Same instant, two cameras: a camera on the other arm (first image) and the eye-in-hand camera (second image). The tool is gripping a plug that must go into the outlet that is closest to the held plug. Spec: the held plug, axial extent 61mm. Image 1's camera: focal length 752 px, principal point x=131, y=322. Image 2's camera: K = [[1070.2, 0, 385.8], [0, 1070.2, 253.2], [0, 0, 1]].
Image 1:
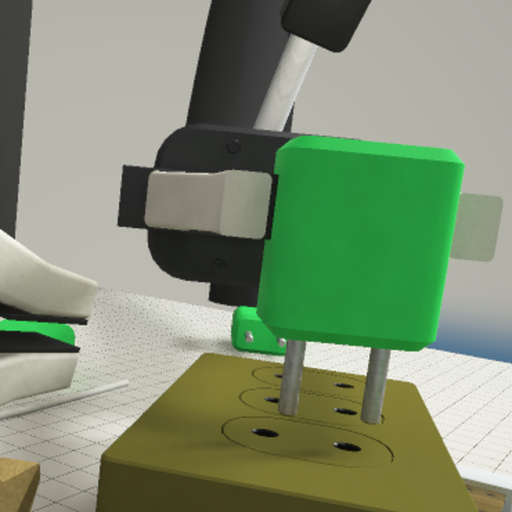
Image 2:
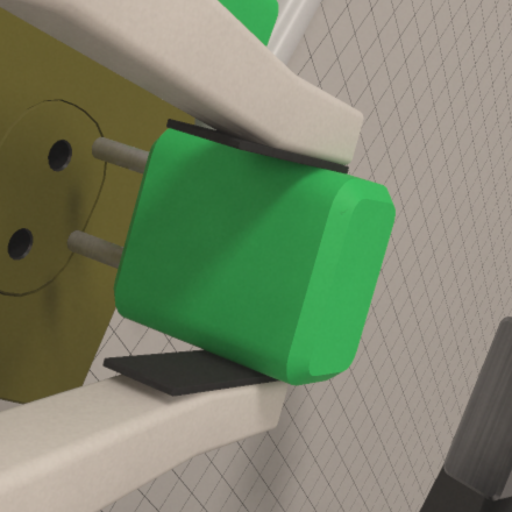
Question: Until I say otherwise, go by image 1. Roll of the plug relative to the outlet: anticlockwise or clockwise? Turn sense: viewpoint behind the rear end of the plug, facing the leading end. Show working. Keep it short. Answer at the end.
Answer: Across its leading end, its midline runs from x=277, y=413 to x=378, y=423
Matched to the outlet, that would run from x=277, y=409 to x=380, y=426
So it's rolled about 14° anticlockwise
=> anticlockwise

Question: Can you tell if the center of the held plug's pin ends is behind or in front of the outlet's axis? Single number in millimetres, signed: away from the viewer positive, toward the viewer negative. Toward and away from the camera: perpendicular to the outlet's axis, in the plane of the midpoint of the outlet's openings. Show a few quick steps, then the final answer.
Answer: Image 1: leading end at x=328, y=418, outlet at x=305, y=439
Image 2: leading end at x=85, y=193, outlet at x=40, y=199
Let g be the gap along the axis, d the offset away from image 1's camera, and s the offset to the right in image 1
s ≈ 4.3 mm
In image 1 it looks 5.7 mm out along the axis: 0.96 g + 0.28 d = 5.7
In image 2 it looks 7.5 mm out along the axis: 0.75 g - 0.66 d + 0.06 s = 7.5
Solving: g = 6.9 mm, d = -3.2 mm
=> -3.2

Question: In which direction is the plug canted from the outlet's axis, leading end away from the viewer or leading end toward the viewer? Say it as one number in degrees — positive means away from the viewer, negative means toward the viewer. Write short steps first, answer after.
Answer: If it were straight, the plug would be seen about 76° from end-on
It's seen about 75° from end-on
Its rear end leans 76 - 75 = 1° toward the viewer, so its leading end points away from the viewer
=> 1

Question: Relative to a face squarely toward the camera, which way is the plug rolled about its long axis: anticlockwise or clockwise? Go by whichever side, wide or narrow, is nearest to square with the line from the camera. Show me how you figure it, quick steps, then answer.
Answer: Across its leading end, its midline runs from x=277, y=413 to x=378, y=423
Square to the camera, that would run from x=277, y=409 to x=380, y=427
So it's rolled about 15° anticlockwise
=> anticlockwise

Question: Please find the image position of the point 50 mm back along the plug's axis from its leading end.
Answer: x=360, y=197

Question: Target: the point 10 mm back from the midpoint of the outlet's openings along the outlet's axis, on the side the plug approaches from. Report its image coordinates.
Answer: x=311, y=398

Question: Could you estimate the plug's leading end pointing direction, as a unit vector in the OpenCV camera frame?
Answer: [-0.10, 0.98, 0.17]

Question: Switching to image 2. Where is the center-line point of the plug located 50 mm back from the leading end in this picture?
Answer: x=299, y=269

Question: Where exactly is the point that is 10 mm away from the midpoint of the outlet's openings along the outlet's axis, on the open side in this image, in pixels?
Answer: x=78, y=213

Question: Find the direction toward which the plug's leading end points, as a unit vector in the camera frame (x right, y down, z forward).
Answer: [-0.87, -0.29, 0.39]

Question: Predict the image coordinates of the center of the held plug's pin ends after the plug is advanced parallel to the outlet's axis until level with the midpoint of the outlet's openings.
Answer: x=59, y=184

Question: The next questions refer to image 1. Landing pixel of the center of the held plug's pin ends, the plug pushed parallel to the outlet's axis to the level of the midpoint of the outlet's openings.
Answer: x=323, y=446
